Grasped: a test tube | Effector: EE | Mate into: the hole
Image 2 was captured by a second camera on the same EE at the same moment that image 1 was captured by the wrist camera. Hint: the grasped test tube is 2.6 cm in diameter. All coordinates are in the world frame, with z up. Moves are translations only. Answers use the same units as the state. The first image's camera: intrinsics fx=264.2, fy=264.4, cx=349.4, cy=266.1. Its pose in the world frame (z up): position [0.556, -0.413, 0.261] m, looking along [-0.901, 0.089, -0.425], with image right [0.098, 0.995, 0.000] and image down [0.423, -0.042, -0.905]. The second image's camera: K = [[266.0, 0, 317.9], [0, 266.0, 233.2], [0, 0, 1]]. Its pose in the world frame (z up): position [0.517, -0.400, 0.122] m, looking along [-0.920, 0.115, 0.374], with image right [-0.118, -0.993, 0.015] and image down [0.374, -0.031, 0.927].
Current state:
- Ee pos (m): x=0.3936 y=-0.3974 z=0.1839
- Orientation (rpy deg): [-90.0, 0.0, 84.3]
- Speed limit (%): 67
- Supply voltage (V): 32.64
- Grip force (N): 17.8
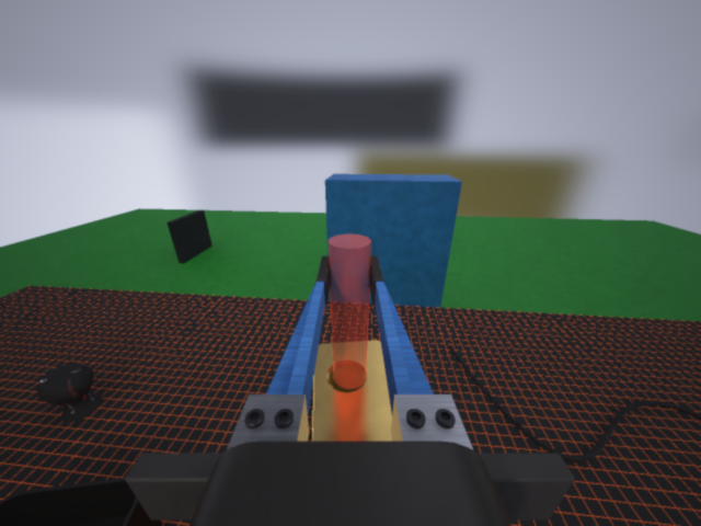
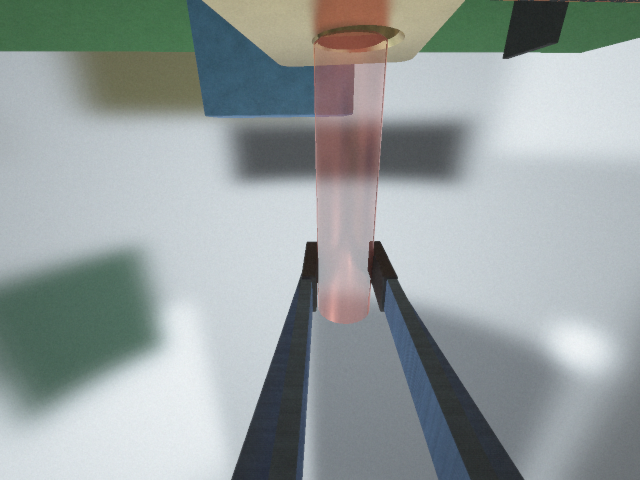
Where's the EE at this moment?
x=0.3936 y=-0.3974 z=0.1839

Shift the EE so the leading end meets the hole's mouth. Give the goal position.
x=0.3922 y=-0.3998 z=0.1838
